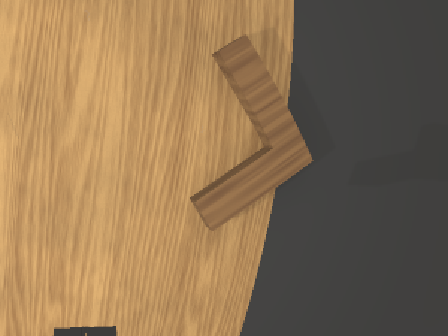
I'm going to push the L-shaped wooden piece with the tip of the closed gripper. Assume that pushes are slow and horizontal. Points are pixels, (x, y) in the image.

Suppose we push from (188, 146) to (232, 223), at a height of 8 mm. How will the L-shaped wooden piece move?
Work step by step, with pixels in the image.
In the image, it goes mostly down.
The center of mass is at (255, 139).
The push's line passes left of the center of mass.
Pushing down, left of the center of mass, turns it counterclockwise.
Answer: It slides, and turns counterclockwise by about 35° (seen from above).
